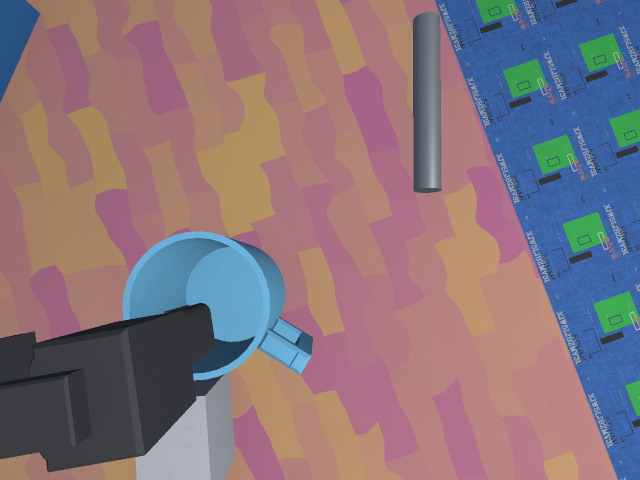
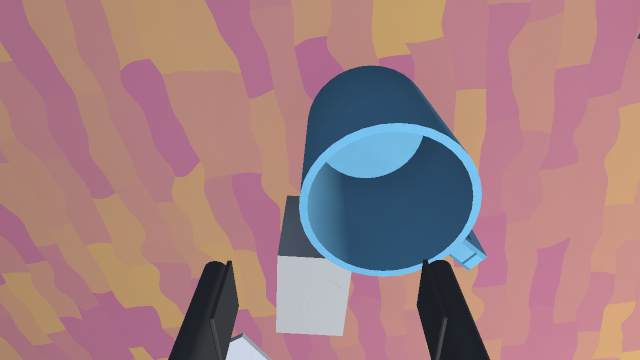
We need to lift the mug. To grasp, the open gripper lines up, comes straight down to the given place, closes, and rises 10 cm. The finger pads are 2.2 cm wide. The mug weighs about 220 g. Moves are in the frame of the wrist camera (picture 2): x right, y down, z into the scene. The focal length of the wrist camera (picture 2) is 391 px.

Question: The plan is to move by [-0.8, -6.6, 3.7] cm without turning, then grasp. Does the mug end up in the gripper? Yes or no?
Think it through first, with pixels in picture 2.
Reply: Open fingertips: [234, 116] and [380, 114]
Their height above the table: 6.4 cm
Way in: a finger hits the mug at [391, 123].
Answer: No

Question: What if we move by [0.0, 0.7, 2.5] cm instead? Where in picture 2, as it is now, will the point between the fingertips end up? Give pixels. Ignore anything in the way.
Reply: [326, 284]

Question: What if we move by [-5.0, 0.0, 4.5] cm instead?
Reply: [219, 258]
